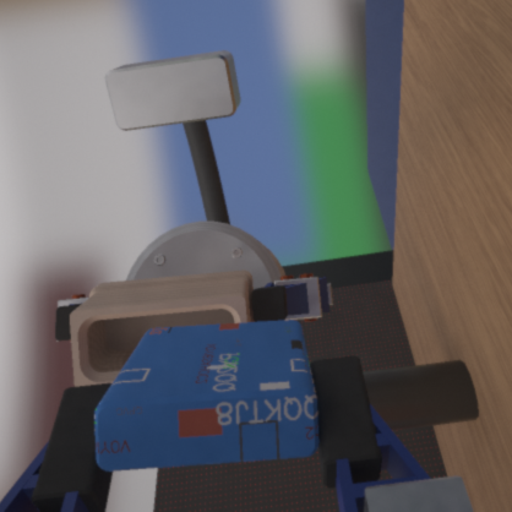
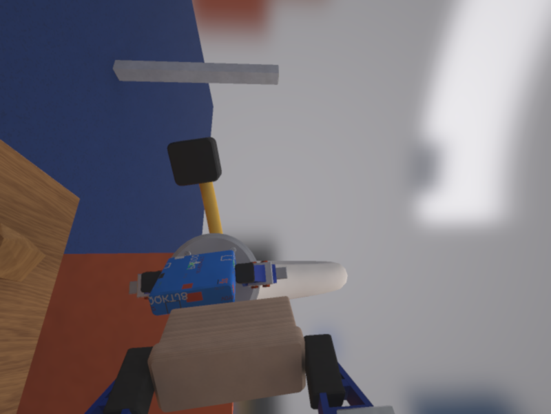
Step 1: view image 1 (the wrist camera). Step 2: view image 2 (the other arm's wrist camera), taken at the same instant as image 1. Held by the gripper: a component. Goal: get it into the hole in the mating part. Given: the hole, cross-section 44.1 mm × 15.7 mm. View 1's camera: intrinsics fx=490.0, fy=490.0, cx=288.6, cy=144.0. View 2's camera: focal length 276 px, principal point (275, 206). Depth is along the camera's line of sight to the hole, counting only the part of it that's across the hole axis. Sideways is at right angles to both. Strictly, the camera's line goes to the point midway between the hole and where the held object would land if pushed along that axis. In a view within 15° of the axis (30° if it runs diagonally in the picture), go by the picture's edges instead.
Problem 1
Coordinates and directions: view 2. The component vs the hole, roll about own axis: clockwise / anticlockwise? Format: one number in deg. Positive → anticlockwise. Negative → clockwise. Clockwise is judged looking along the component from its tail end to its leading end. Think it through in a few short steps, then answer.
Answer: Across its leading end, its midline runs from (151, 306) to (232, 294)
Matched to the hole, that would run from (151, 305) to (232, 295)
So it's rolled about 2° clockwise
Final answer: -2
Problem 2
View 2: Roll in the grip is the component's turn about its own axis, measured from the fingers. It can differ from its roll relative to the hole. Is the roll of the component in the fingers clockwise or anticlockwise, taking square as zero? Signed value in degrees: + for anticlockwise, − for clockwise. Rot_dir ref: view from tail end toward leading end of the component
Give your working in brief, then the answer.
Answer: Across its leading end, its midline runs from (151, 306) to (232, 294)
Square in the fingers, that would run from (151, 304) to (232, 296)
So it's rolled about 3° clockwise
Final answer: -3
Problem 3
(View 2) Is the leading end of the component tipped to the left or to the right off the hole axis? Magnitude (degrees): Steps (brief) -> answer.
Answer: Leading end at (192, 300)
30 mm back along its center line: (200, 269)
If it were straight, that would be at (200, 269)
The difference has a component of 0.0 px to the left
At about 1.7 px/mm, that's 0.0 / 1.7 = 0.0 mm
Its tail end leans asin(0.0 / 30) = 0° that way
Final answer: 0°
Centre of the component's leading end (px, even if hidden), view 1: (224, 347)
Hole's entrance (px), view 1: (160, 343)
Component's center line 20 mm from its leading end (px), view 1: (217, 383)
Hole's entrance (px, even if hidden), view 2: (233, 324)
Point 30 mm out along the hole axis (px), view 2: (234, 286)
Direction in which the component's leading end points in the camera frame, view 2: [0.11, 0.29, -0.95]
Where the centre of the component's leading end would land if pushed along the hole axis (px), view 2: (185, 324)
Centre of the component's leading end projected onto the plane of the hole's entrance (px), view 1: (229, 324)
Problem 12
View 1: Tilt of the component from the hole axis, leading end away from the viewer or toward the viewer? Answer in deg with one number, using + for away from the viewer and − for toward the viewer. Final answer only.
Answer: 0
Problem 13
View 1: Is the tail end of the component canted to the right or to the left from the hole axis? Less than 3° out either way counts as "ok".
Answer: ok
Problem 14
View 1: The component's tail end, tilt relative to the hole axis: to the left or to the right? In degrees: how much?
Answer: 0°
